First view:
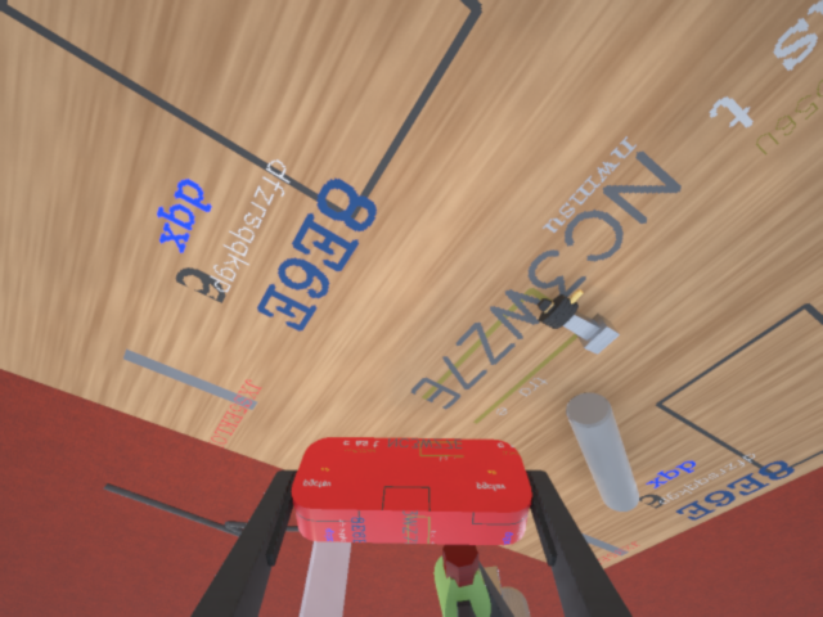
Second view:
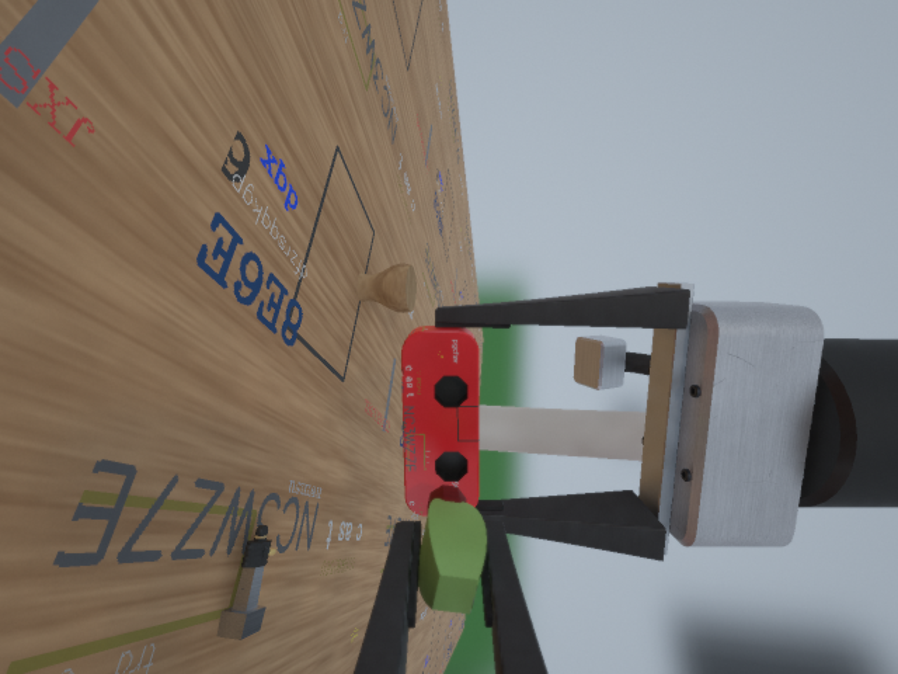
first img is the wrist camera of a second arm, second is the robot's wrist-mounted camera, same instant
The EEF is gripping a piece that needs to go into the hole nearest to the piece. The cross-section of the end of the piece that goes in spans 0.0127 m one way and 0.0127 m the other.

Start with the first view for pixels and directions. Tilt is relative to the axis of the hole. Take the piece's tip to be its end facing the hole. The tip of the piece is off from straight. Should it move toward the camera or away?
toward
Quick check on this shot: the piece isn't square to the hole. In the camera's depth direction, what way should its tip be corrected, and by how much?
Toward the camera, 3°
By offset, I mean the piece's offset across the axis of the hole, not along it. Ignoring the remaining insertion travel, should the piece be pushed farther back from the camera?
No.
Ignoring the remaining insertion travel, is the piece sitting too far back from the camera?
Yes.
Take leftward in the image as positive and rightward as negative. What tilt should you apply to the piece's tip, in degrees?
-4°
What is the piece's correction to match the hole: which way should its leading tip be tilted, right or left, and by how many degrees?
Right, 4 degrees
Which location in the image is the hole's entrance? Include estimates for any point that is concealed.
[459, 514]
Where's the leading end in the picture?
[460, 550]
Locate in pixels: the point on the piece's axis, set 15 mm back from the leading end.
[461, 576]
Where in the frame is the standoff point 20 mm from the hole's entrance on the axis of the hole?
[456, 551]
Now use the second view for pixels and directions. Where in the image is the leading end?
[446, 501]
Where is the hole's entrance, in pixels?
[451, 466]
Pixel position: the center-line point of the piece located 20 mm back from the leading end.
[450, 540]
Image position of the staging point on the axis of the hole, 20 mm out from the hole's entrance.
[452, 492]
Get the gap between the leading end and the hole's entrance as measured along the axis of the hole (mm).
23
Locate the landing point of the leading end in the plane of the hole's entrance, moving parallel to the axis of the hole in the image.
[446, 470]
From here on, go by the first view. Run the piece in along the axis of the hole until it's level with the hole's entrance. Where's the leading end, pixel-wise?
[463, 509]
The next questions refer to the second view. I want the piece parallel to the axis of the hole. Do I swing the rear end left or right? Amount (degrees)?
3 degrees left
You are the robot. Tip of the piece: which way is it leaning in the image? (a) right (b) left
b
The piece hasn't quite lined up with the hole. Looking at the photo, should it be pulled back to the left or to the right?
It should be pulled back to the right.
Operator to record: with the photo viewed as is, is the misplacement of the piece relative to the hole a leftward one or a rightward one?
Leftward
